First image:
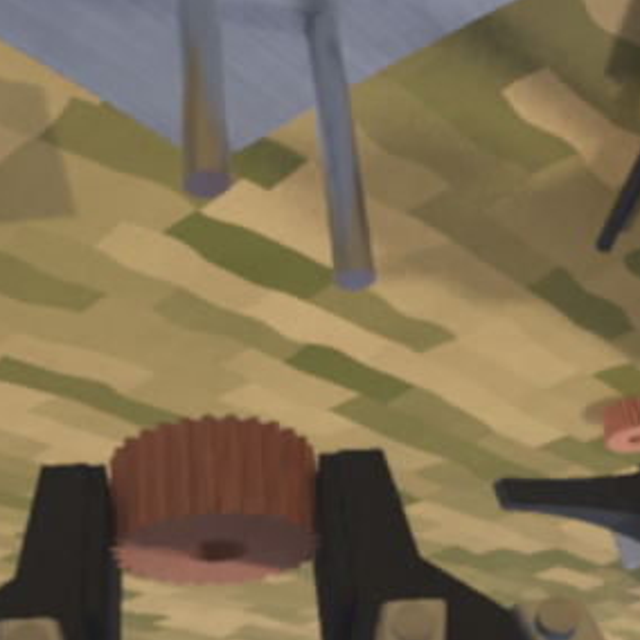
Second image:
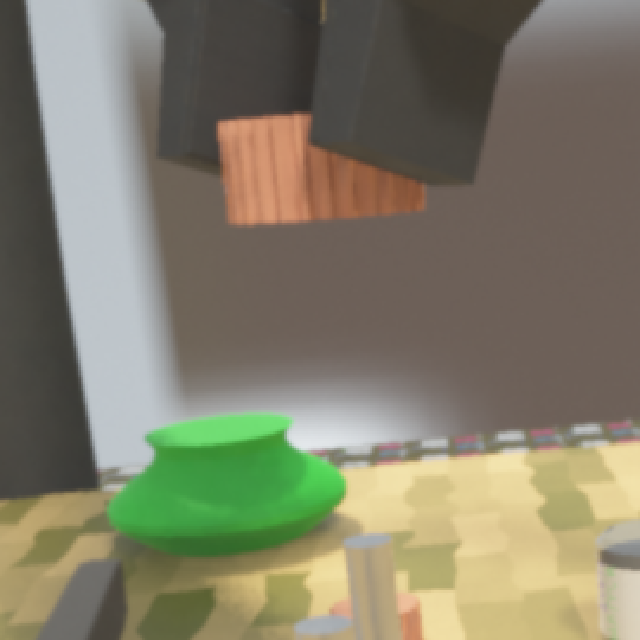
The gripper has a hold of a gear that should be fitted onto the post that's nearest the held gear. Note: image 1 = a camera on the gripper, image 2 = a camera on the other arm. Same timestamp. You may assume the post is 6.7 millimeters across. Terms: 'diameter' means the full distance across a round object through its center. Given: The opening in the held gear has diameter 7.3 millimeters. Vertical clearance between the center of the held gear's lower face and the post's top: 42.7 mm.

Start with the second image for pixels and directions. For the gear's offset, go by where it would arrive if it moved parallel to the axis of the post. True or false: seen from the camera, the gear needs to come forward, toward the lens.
True
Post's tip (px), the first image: [206, 184]
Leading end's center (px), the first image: [212, 461]
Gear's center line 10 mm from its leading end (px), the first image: [216, 537]
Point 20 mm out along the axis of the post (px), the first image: [212, 303]
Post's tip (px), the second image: [367, 540]
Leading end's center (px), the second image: [327, 215]
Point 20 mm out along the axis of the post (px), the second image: [351, 394]
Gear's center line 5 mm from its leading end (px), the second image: [323, 174]
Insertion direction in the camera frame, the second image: [0.09, 0.93, 0.35]
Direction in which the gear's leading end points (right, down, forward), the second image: [0.07, 0.94, 0.34]
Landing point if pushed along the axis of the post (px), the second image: [363, 539]
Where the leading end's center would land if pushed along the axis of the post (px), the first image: [200, 184]
